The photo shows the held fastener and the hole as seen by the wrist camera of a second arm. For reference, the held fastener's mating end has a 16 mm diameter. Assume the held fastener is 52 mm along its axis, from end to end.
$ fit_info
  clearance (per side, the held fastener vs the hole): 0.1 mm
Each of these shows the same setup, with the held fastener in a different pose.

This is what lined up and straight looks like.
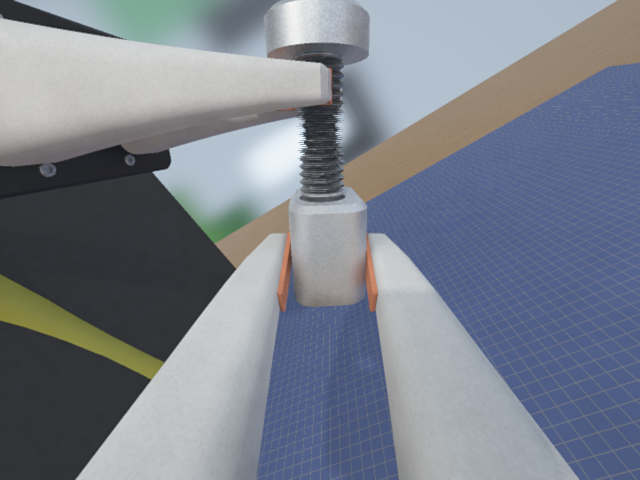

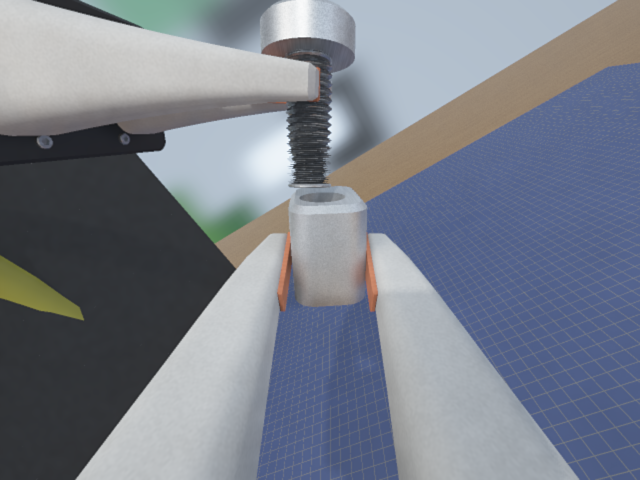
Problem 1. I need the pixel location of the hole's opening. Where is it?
(322, 196)

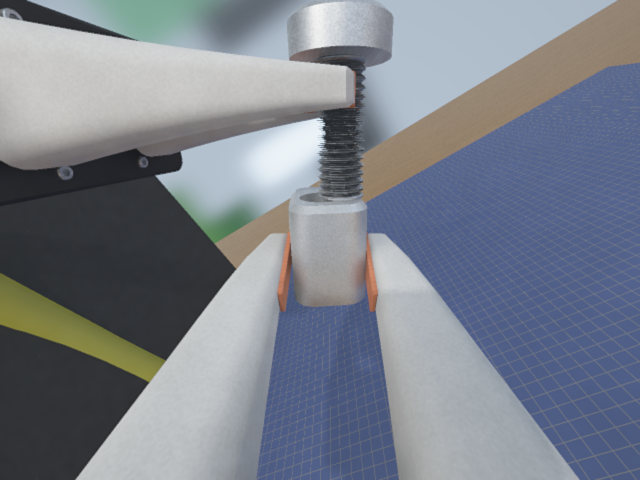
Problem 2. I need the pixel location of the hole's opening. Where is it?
(322, 196)
